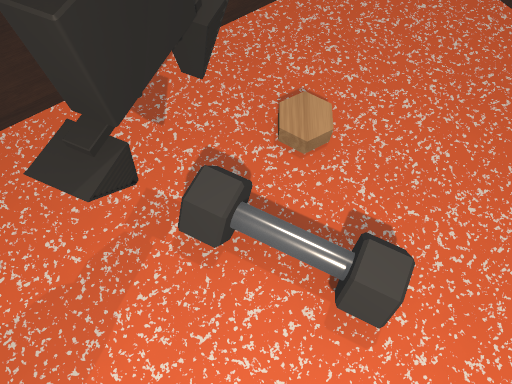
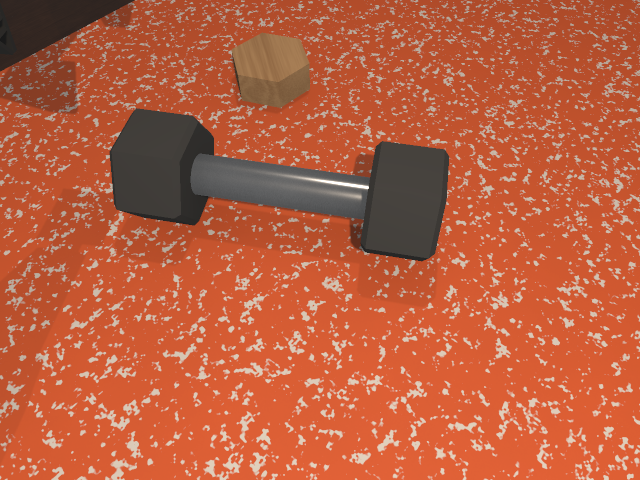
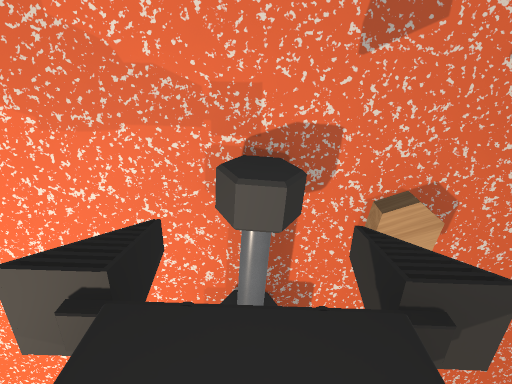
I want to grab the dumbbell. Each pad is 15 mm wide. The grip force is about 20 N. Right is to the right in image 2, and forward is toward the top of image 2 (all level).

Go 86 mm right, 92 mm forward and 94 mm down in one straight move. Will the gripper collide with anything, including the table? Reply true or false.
false
